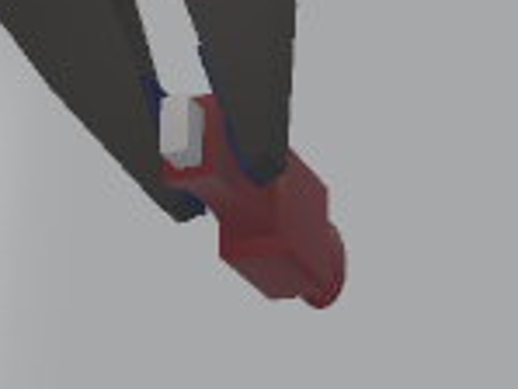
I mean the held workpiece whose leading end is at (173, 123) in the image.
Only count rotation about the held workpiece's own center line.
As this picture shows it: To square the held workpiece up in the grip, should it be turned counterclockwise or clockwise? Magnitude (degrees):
counterclockwise, 19°

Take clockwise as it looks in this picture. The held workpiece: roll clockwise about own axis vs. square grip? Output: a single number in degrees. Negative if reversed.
19

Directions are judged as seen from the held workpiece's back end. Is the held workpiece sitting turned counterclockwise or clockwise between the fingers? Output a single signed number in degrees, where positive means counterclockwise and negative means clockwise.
19

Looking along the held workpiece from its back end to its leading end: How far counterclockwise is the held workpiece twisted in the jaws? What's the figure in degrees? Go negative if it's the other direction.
19

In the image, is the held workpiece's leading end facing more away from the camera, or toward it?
toward
